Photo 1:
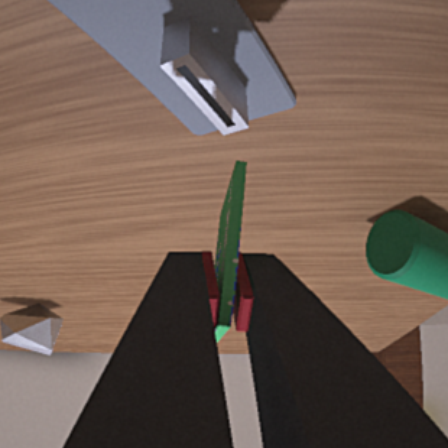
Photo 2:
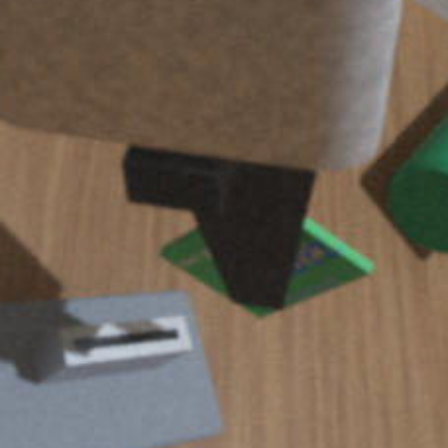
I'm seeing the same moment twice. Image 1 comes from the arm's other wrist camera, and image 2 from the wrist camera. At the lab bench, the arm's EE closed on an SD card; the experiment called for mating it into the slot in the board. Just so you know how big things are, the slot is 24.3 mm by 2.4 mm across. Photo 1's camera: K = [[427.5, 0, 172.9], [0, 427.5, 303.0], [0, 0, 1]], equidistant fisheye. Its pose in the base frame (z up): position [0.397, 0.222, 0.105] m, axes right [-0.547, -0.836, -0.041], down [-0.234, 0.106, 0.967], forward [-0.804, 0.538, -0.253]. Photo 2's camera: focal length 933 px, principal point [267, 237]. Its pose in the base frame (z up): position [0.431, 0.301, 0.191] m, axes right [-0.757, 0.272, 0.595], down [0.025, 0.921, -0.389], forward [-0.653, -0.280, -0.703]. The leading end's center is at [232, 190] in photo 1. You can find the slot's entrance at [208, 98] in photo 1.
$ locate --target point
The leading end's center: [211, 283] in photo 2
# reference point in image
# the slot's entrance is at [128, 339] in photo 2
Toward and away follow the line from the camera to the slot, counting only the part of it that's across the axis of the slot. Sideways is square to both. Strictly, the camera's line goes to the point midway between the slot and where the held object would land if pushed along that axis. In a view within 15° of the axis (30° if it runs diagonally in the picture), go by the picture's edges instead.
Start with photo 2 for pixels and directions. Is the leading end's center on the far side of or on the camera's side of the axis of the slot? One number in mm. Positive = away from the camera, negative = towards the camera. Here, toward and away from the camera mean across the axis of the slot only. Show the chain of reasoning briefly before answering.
Photo 2: leading end at [211, 283], slot at [128, 339]
Photo 1: leading end at [232, 190], slot at [208, 98]
Let g be the gap along the axis, d the offset away from photo 2's camera, and s the offset downward in photo 2
s ≈ -0.4 mm
In photo 2 it looks 18.3 mm out along the axis: 0.57 g + 0.82 d = 18.3
In photo 1 it looks 5.1 mm across the axis (right is positive): 0.78 d - 0.62 s = 5.1
Solving: g = 23.2 mm, d = 6.2 mm
Answer: 6.2
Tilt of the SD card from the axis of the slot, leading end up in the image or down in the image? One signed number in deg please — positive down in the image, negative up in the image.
-4
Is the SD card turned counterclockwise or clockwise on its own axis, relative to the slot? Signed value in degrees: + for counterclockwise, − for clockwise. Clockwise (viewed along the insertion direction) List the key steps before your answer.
Across its leading end, its midline runs from [159, 251] to [260, 314]
Matched to the slot, that would run from [157, 288] to [262, 279]
So it's rolled about 35° clockwise
Answer: -35
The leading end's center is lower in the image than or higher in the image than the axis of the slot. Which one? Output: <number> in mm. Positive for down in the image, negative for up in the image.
-0.4
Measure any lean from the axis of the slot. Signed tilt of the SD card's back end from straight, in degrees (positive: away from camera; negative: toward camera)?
-4°
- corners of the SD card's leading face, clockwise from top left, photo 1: [236, 159], [247, 161], [228, 214], [220, 213]
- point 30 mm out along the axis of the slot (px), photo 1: [208, 210]
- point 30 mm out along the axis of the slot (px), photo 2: [211, 286]
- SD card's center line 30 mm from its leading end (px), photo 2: [311, 235]
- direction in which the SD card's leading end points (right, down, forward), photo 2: [-0.59, 0.30, 0.75]
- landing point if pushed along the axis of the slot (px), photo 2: [149, 324]
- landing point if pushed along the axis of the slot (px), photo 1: [229, 108]
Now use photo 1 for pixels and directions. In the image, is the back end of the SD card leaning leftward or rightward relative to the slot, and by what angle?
Leftward, 6°
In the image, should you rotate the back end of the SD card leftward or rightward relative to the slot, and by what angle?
Rightward, 6°
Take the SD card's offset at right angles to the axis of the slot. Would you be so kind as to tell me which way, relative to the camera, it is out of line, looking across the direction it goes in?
Away from the camera
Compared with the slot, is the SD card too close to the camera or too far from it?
Too far
